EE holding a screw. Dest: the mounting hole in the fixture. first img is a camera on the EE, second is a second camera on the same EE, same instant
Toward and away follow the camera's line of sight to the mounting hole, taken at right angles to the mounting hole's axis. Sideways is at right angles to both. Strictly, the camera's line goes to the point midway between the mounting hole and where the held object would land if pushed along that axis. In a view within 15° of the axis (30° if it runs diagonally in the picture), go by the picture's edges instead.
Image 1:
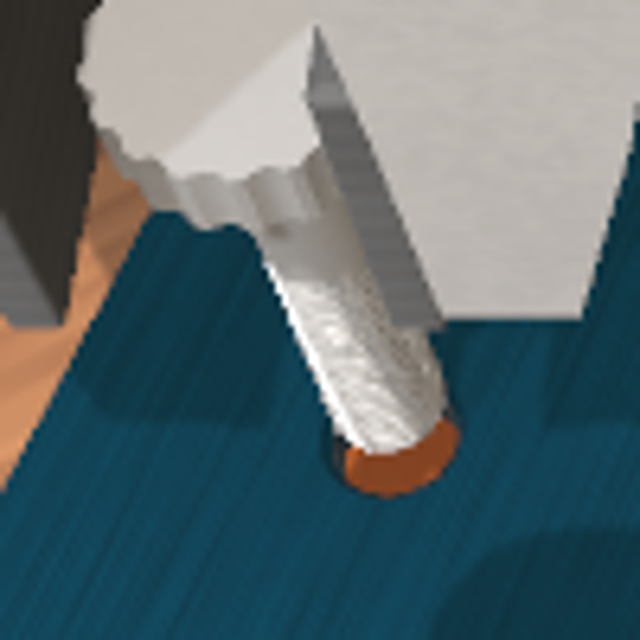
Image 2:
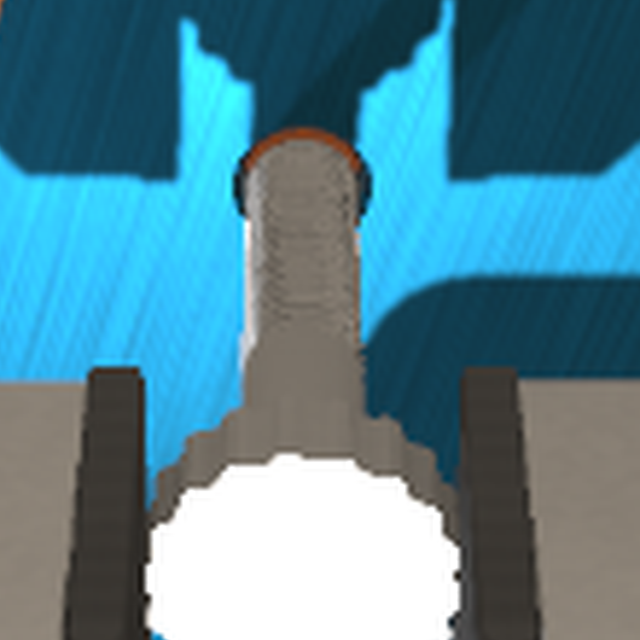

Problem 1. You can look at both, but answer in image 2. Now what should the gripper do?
Shift the screw 1 mm away from the camera. Then push it straight in.
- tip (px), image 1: (389, 403)
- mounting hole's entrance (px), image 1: (392, 432)
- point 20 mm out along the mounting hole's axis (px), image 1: (300, 204)
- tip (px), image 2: (302, 185)
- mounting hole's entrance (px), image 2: (302, 187)
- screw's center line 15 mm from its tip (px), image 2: (302, 371)
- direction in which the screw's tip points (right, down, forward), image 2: [0.00, -0.57, 0.82]
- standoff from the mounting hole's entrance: 1 mm
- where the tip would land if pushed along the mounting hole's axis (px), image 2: (302, 171)
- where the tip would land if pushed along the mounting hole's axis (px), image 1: (394, 416)
